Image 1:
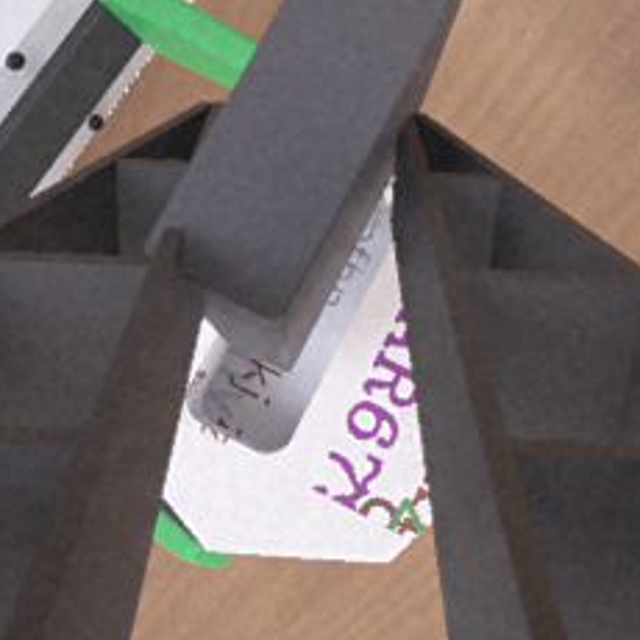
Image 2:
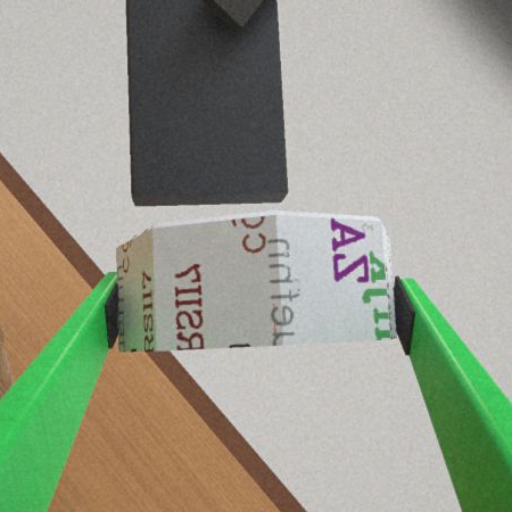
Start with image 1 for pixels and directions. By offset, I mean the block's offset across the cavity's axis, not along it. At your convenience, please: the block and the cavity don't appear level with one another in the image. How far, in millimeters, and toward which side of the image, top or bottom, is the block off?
Toward the top, 10.3 mm
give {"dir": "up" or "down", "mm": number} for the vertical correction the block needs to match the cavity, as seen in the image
{"dir": "down", "mm": 10.3}
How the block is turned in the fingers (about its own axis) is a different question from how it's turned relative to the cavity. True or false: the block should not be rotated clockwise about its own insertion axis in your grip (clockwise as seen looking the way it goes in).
True
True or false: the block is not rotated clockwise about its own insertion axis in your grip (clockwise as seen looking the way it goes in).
False
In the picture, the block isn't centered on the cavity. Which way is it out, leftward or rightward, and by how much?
Rightward, 3.3 mm
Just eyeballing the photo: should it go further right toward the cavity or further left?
It should go further left.
